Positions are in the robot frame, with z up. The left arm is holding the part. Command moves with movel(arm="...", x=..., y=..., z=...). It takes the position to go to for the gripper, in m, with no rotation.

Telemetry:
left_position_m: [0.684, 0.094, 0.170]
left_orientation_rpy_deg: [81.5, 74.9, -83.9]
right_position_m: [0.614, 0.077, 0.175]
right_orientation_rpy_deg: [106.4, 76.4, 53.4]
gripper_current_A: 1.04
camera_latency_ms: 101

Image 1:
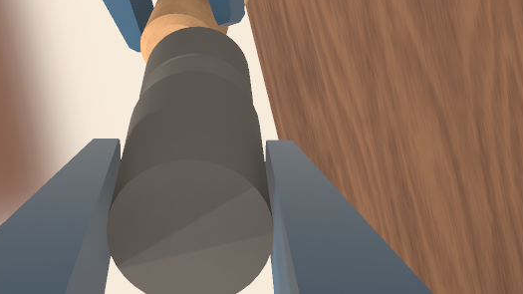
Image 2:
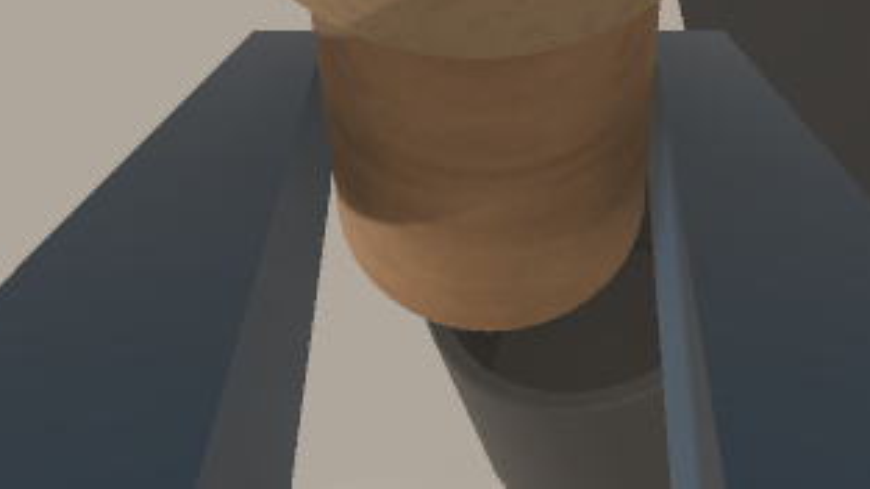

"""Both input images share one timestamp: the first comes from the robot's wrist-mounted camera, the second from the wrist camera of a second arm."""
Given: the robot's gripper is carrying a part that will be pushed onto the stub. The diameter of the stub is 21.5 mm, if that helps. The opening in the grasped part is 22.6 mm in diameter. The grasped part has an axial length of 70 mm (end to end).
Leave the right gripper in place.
movel(arm="right", x=0.614, y=0.077, z=0.175)
